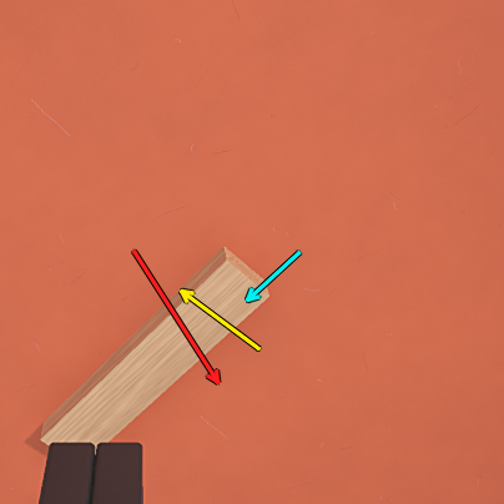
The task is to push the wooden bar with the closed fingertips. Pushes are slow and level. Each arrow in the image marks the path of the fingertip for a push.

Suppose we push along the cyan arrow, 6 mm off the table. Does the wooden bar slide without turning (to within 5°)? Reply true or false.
true
